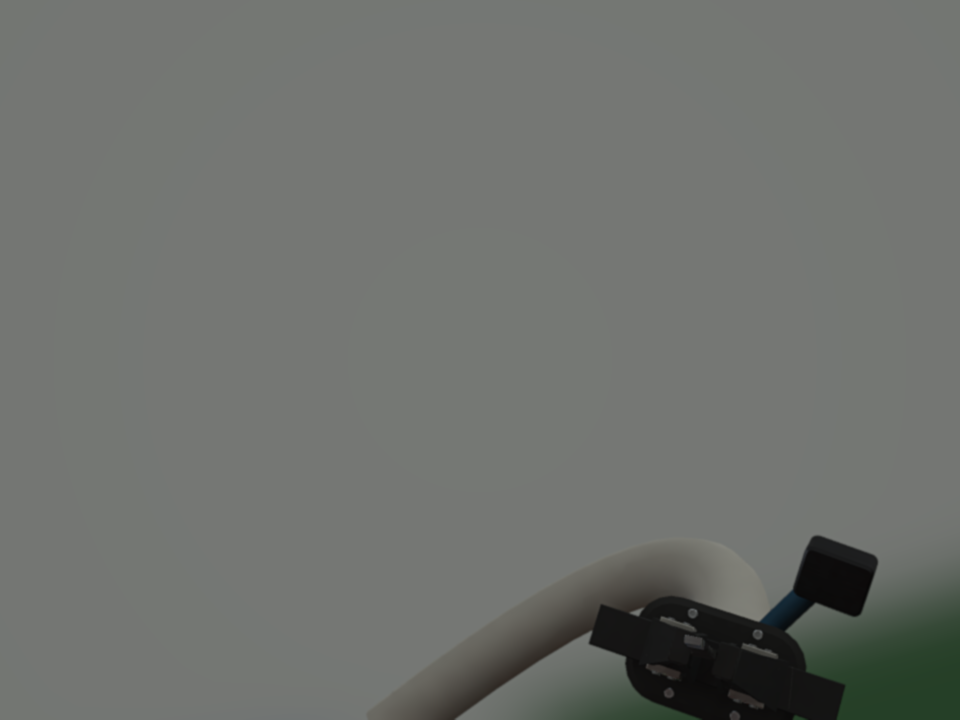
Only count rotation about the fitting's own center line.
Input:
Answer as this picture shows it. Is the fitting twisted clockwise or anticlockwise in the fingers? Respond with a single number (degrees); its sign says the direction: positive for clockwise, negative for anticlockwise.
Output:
-8
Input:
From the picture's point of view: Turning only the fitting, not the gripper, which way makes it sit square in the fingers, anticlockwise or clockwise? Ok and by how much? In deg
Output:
8° clockwise
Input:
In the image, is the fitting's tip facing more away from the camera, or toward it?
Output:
toward
